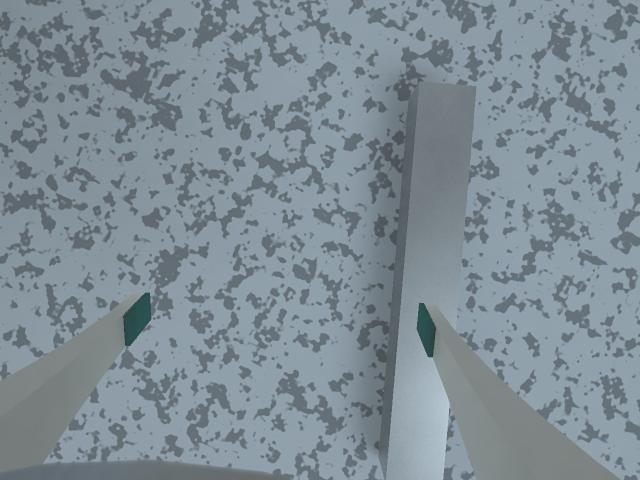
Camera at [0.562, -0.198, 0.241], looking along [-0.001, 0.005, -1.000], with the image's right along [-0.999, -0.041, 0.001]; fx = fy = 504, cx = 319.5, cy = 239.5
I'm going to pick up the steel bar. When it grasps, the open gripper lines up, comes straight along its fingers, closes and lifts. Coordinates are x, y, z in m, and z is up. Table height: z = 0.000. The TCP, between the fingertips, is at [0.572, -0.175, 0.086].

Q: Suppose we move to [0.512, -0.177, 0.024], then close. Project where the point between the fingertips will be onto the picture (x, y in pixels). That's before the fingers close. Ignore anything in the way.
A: [436, 290]

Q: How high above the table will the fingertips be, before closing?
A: 0.024 m

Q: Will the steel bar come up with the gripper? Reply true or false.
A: true

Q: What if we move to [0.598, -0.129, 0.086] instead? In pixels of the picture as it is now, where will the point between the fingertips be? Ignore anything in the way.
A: [194, 456]

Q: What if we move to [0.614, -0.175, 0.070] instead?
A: [164, 299]

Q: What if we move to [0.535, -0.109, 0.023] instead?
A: [374, 447]
